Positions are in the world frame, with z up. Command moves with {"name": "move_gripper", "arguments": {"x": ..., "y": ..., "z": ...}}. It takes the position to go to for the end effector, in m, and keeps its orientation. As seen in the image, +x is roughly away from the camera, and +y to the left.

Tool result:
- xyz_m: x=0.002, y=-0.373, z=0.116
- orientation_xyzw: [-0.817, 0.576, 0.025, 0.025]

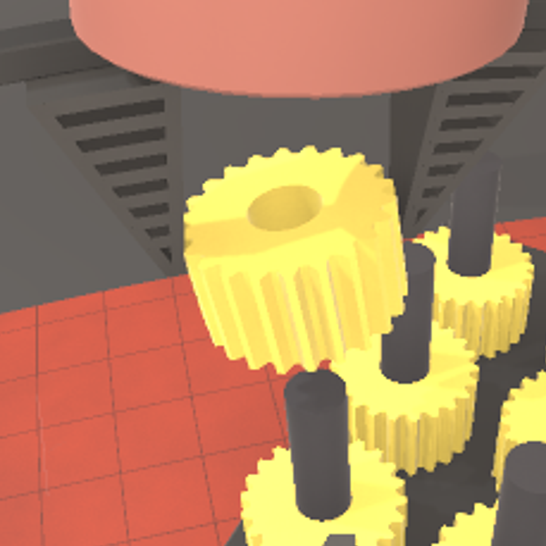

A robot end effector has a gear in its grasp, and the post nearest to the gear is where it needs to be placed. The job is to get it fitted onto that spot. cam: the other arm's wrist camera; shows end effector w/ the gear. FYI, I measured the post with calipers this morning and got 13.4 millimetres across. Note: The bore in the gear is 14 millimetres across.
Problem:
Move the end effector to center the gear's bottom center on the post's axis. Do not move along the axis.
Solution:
{"name": "move_gripper", "arguments": {"x": -0.002, "y": -0.374, "z": 0.116}}
